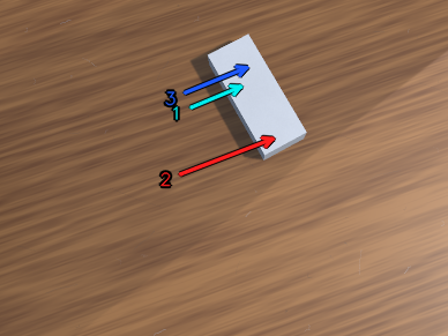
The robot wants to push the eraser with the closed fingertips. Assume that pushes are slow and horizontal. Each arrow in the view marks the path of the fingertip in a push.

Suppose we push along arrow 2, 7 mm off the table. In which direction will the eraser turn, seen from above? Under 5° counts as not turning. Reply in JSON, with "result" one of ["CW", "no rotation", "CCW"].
{"result": "CCW"}
